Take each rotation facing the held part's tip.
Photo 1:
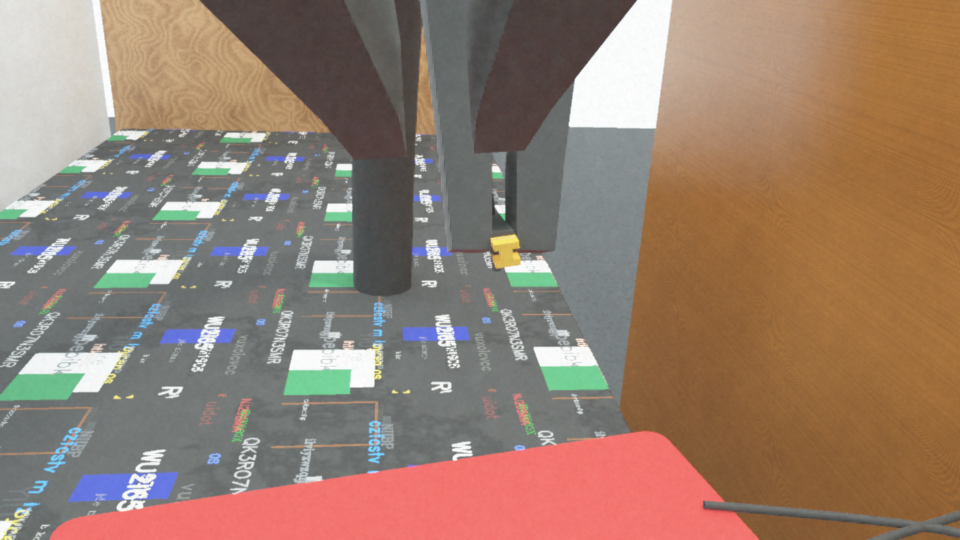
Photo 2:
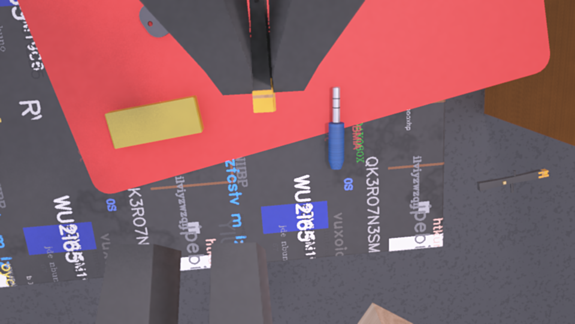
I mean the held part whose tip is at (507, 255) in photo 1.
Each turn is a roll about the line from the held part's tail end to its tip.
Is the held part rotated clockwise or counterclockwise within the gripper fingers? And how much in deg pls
9.0° counterclockwise
